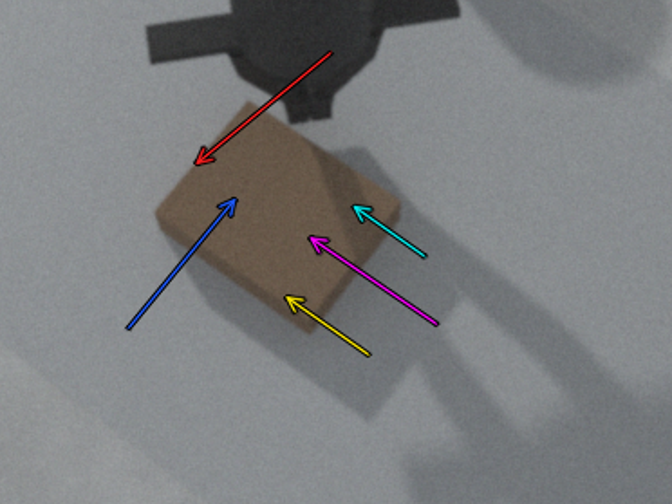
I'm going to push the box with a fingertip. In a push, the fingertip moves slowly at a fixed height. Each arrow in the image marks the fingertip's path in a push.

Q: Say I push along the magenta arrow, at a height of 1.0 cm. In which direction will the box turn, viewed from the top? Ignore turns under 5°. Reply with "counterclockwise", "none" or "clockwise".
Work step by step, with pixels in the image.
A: The push goes from (436, 323) to (311, 238).
In the image, it goes mostly left.
The center of mass is at (278, 215).
The push's line passes through the center of mass.
Pushing left, through the center of mass, slides it with almost no turn.
Answer: none
